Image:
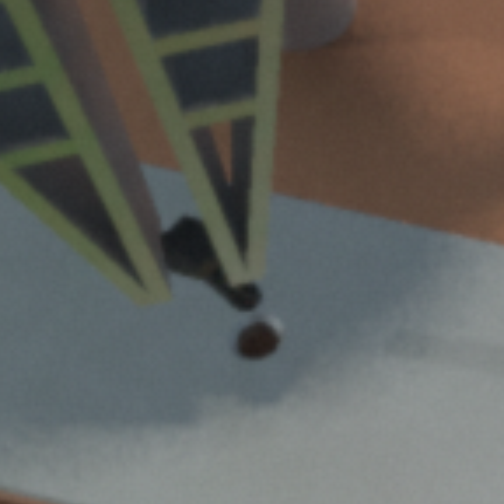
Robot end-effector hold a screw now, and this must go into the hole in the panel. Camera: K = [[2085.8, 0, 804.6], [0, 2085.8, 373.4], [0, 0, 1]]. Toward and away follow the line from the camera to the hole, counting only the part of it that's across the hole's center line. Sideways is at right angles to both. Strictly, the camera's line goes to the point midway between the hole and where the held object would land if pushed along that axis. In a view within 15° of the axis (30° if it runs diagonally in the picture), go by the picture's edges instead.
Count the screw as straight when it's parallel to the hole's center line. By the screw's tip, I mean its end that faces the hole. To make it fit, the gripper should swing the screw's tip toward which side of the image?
Left
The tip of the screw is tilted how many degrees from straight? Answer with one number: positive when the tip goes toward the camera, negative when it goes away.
-17°
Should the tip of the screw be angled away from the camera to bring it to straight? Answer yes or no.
no
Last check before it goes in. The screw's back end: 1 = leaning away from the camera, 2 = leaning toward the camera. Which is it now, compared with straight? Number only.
2
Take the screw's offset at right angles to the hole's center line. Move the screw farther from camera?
Yes
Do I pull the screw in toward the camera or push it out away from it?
Push it out away from the camera, 1.8 mm.
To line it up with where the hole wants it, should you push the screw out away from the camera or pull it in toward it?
Push out
